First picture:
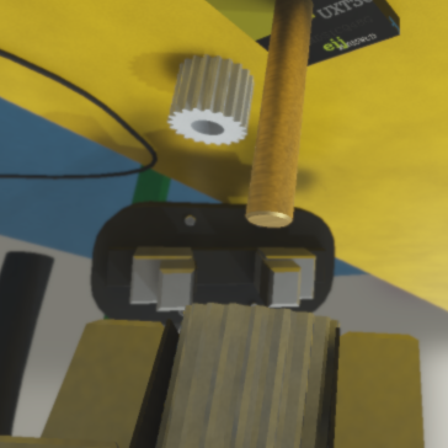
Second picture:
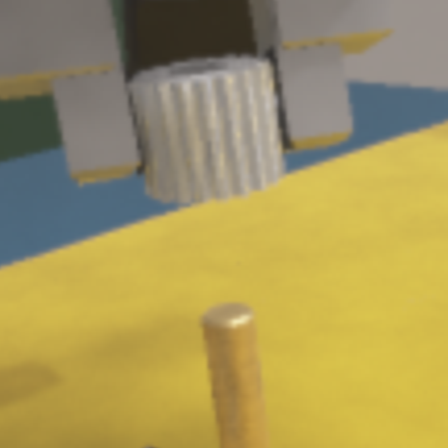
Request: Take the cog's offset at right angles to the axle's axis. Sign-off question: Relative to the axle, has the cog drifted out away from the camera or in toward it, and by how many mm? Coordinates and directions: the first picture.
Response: In toward the camera, 15 mm

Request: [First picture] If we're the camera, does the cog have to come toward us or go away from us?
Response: away from us

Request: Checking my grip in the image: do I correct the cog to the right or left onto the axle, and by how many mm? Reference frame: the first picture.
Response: Left, 1 mm

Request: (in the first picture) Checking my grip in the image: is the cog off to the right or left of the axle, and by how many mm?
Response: Right, 1 mm

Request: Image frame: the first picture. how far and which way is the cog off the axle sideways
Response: 1 mm right

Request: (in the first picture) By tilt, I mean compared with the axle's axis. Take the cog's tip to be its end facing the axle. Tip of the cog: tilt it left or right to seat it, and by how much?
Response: Left by 2°

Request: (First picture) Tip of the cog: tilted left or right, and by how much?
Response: Right by 2°
